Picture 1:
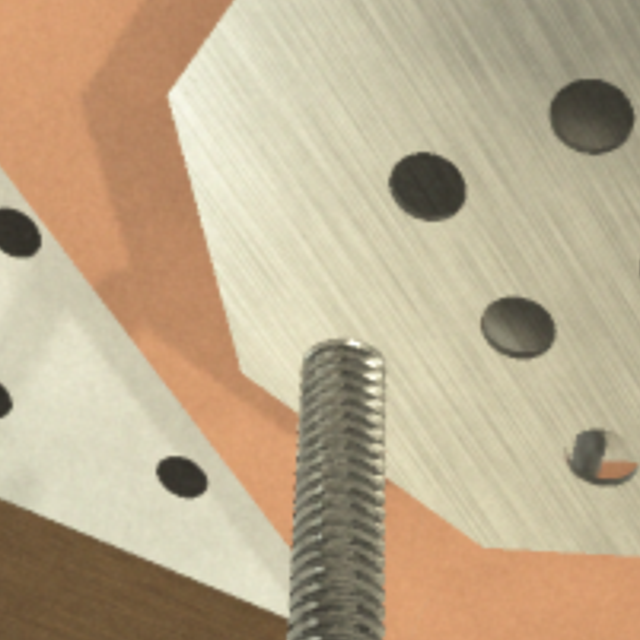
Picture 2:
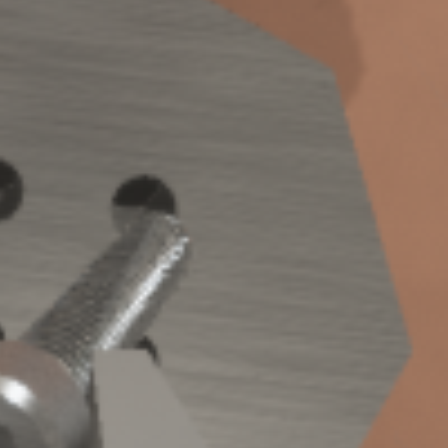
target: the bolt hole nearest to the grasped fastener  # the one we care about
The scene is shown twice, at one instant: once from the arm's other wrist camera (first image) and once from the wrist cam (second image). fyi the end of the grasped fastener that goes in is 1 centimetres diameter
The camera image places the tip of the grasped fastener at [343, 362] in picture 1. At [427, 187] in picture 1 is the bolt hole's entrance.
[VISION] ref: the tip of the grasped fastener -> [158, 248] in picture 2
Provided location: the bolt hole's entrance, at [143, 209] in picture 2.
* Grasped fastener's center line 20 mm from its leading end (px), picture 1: [339, 512]
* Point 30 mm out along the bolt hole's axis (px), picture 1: [368, 313]
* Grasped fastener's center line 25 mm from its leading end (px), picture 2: [107, 310]
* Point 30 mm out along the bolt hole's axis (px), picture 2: [167, 263]
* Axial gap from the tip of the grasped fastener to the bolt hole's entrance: 35.3 mm
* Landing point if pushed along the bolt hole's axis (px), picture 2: [132, 187]
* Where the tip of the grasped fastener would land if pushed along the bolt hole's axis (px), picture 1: [415, 209]

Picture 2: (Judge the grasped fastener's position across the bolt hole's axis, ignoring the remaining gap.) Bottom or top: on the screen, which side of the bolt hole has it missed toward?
top

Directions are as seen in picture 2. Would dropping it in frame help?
Yes

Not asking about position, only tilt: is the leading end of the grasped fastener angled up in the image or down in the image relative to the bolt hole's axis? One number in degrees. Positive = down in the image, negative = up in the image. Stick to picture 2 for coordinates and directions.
-1.5

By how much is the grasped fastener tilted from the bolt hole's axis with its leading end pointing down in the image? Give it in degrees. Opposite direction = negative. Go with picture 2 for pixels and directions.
-1.5

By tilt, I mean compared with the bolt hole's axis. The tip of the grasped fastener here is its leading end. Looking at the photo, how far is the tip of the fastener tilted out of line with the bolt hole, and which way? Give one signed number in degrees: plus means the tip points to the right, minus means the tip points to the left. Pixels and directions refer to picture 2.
20.4°

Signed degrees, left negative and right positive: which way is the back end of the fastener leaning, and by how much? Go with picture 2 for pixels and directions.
-20.4°

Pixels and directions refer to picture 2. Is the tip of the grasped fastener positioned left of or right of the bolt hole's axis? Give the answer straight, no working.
Left

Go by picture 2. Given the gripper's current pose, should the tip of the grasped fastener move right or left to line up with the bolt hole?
Right
